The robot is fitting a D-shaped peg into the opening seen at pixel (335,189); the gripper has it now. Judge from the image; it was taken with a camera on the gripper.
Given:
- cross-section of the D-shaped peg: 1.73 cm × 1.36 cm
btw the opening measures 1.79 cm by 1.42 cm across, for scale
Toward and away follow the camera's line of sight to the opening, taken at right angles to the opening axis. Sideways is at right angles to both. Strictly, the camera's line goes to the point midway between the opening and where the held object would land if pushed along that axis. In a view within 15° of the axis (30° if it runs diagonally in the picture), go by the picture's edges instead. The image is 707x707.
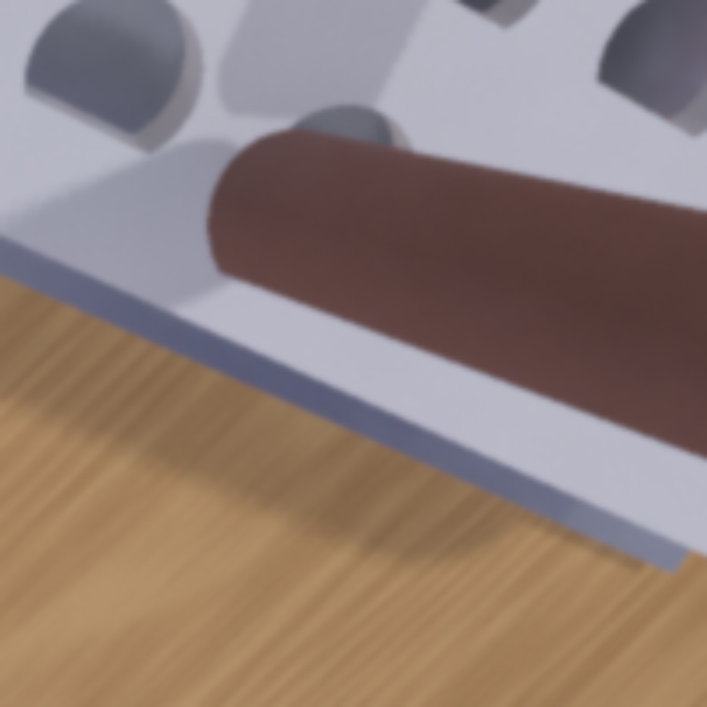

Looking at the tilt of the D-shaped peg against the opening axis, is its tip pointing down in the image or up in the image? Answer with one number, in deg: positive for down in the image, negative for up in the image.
+13.0
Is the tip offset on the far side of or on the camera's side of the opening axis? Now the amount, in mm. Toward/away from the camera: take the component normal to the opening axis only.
camera's side, 8.6 mm
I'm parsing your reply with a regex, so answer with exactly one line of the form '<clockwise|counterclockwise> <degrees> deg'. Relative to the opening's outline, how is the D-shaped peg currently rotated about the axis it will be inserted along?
counterclockwise 23.0 deg
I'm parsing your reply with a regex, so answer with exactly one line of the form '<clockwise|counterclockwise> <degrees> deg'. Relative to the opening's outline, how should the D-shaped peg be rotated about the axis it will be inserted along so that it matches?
clockwise 23.0 deg
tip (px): x=292, y=221
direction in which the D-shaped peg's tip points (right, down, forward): [-0.34, -0.04, 0.94]
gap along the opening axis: 11.6 mm
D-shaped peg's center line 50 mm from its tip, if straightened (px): x=563, y=496
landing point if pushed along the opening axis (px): x=246, y=175
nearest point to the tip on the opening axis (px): x=385, y=235
